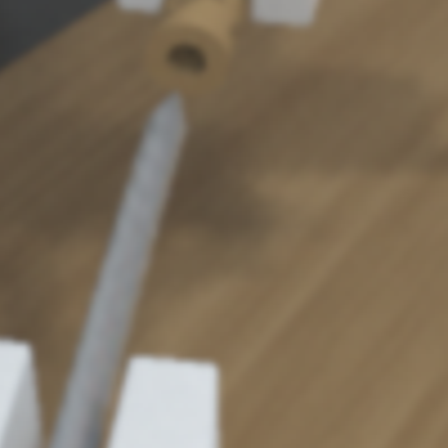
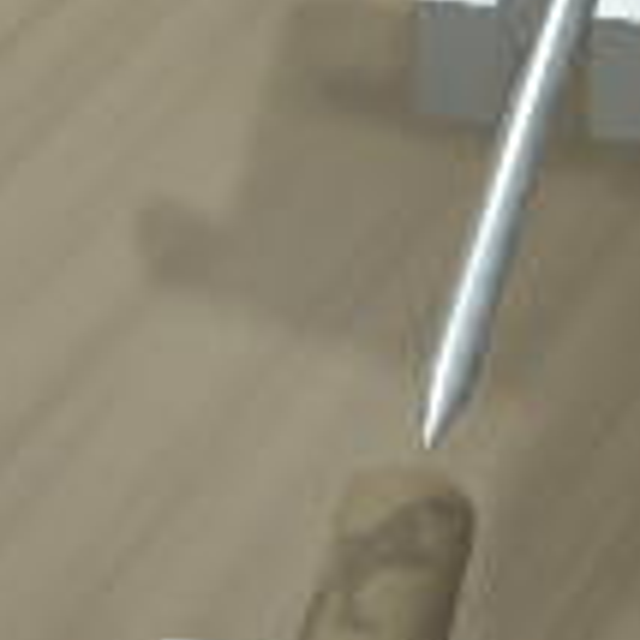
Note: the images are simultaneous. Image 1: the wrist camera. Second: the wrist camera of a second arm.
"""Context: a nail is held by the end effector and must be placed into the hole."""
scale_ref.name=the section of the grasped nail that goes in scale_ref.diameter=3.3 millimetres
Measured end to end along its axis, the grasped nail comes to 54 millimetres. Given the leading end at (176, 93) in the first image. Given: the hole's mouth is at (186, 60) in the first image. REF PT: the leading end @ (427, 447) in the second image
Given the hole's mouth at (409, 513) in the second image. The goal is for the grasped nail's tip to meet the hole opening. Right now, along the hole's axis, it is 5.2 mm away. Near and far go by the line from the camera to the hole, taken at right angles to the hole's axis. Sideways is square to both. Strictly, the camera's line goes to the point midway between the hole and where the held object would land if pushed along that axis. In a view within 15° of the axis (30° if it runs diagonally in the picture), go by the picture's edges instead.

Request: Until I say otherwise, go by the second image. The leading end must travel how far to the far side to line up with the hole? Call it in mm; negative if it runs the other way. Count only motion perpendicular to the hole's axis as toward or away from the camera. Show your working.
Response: The second image: leading end at (427, 447), hole at (409, 513)
The first image: leading end at (176, 93), hole at (186, 60)
Let g be the gap along the axis, d the offset away from the second image's camera, and s the offset to the right in the second image
s ≈ 0.0 mm
In the second image it looks 3.9 mm out along the axis: 0.75 g - 0.67 d = 3.9
In the first image it looks 2.9 mm out along the axis: 0.58 g + 0.72 d + 0.38 s = 2.9
Solving: g = 5.1 mm, d = -0.1 mm
So: 0.1

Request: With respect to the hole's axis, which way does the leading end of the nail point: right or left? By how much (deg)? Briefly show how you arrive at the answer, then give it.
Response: Leading end at (427, 447)
30 mm back along its center line: (521, 139)
If it were straight, that would be at (518, 139)
The difference has a component of 2.5 px right
At about 14.59 px/mm, that's 2.5 / 14.59 = 0.2 mm
Its tail end leans asin(0.2 / 30) = 0° that way
So: 0°
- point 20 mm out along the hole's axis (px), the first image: (145, 201)
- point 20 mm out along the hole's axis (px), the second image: (475, 282)
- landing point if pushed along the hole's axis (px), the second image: (409, 512)
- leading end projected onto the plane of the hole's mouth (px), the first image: (186, 60)

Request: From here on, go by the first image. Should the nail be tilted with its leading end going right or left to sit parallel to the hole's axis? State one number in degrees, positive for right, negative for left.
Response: 0
